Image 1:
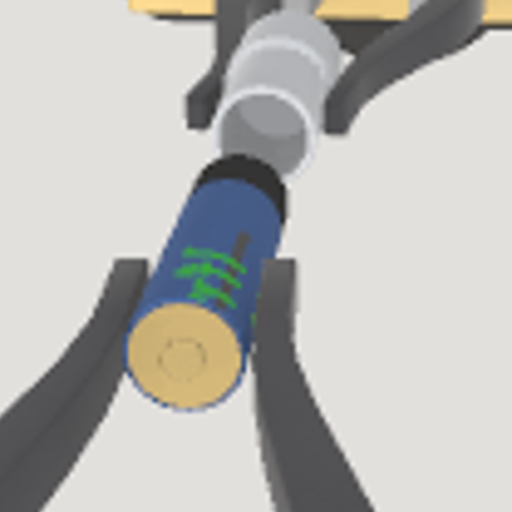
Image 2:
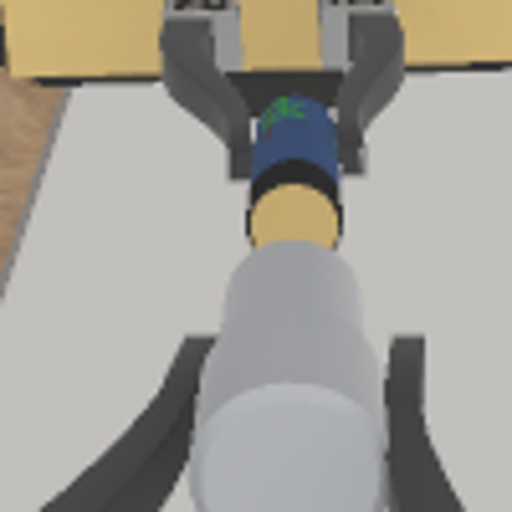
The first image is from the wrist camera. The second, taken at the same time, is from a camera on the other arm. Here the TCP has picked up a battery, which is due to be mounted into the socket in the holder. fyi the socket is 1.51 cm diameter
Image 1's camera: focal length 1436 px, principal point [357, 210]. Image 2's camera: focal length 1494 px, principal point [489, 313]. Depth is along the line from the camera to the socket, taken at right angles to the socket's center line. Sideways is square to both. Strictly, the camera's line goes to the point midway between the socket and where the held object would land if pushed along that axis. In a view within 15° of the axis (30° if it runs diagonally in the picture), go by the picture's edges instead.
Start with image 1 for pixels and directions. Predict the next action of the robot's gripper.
It's lined up and straight, so guide it straight in.
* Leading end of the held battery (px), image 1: [240, 200]
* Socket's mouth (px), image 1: [263, 138]
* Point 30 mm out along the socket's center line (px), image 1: [240, 202]
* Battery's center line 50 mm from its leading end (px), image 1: [184, 356]
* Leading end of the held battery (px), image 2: [294, 226]
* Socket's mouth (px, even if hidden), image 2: [293, 302]
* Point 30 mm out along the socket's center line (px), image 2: [294, 226]
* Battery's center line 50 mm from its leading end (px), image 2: [296, 134]
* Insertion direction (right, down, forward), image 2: [0.12, 0.38, -0.92]
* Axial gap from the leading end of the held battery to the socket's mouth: 29.5 mm
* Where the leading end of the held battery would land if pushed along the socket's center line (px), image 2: [293, 301]
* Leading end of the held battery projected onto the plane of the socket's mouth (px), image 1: [263, 137]
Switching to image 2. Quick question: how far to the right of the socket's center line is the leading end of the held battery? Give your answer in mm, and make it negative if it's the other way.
0.0
